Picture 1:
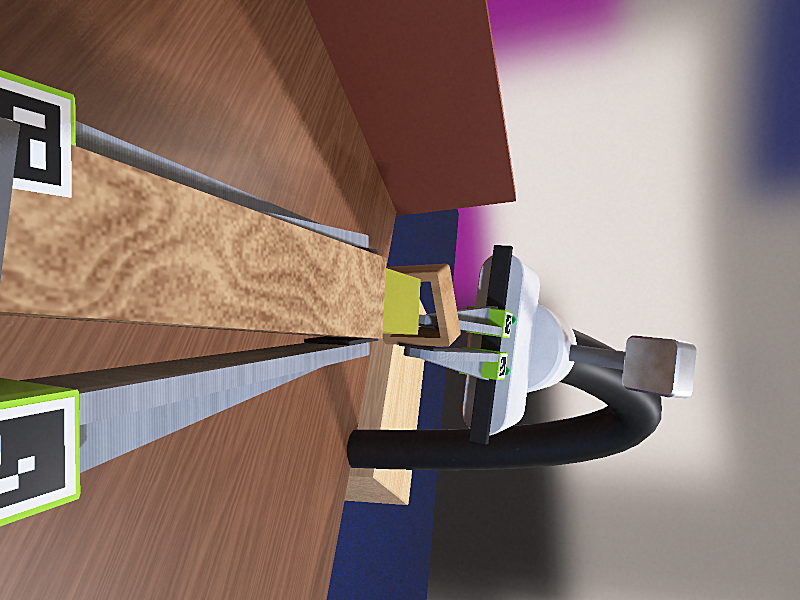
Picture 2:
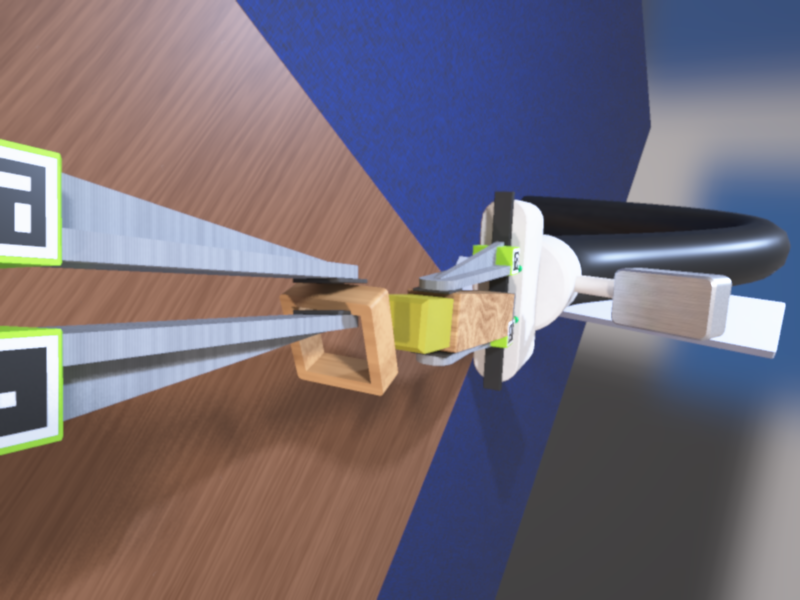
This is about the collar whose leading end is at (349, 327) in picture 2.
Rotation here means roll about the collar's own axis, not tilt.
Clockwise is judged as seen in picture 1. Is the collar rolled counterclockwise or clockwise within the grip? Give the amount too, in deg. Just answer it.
counterclockwise, 7 degrees
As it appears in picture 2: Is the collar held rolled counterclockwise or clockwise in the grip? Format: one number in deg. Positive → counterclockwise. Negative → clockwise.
-7
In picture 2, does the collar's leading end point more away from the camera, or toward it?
away
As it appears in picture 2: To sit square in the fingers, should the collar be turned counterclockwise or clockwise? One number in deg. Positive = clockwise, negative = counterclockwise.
-7
